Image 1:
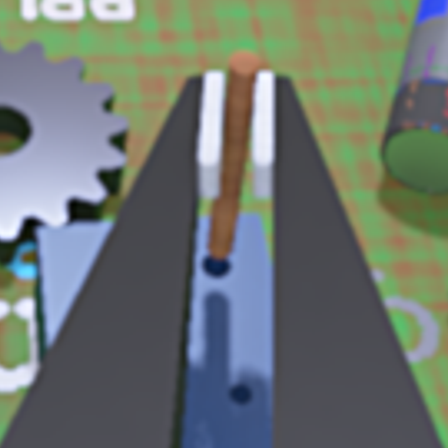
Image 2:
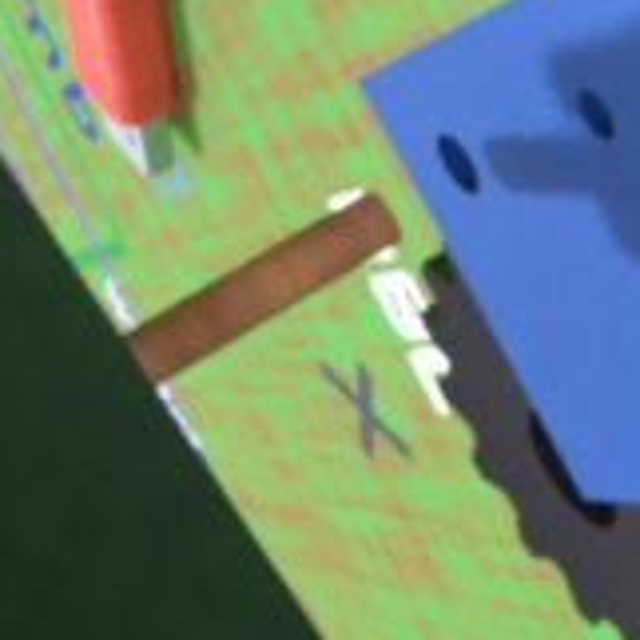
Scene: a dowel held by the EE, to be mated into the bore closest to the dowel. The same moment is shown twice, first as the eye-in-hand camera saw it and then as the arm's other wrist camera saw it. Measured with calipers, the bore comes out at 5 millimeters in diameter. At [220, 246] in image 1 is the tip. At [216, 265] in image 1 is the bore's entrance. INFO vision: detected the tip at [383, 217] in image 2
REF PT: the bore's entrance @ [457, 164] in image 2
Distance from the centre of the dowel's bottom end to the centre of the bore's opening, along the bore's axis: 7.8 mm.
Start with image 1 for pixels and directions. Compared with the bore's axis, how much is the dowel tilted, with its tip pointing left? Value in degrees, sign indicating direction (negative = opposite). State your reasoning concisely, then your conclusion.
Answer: Tip at [220, 246]
30 mm back along its center line: [237, 115]
If it were straight, that would be at [246, 115]
The difference has a component of 8.7 px left
At about 7.11 px/mm, that's 8.7 / 7.11 = 1.2 mm
Its back end leans asin(1.2 / 30) = 2° that way, so its tip points right
Answer: -2

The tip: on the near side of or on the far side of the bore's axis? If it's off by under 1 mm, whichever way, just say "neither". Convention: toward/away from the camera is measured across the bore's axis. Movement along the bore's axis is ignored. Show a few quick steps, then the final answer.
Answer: Image 1: tip at [220, 246], bore at [216, 265]
Image 2: tip at [383, 217], bore at [457, 164]
Let g be the gap along the axis, d the offset away from image 1's camera, and s the offset to the right in image 1
s ≈ 0.0 mm
In image 1 it looks 2.9 mm out along the axis: 0.6 g + 0.8 d = 2.9
In image 2 it looks 6.4 mm out along the axis: 0.92 g + 0.36 d - 0.15 s = 6.4
Solving: g = 7.8 mm, d = -2.3 mm
Answer: Near side

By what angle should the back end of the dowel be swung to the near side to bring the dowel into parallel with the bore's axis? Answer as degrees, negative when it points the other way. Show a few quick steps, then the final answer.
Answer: If it were straight, the dowel would be seen about 38° from end-on
It's seen about 37° from end-on
Its back end leans 38 - 37 = 1° to the near side, so its tip points to the far side
Answer: -1

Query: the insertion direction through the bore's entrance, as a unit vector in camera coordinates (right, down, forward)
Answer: [-0.14, 0.76, 0.64]

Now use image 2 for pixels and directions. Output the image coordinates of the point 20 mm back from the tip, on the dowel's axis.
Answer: [145, 357]

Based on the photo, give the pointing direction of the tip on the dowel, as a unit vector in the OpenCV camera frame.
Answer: [0.86, -0.46, 0.22]

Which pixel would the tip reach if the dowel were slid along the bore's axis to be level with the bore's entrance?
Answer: [473, 168]

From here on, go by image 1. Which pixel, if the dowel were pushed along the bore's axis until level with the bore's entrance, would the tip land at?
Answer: [214, 277]

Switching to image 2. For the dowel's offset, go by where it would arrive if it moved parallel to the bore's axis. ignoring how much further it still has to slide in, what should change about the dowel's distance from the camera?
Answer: make it farther

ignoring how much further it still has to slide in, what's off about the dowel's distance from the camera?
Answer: it's too close

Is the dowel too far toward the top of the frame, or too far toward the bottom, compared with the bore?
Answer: Too far toward the bottom
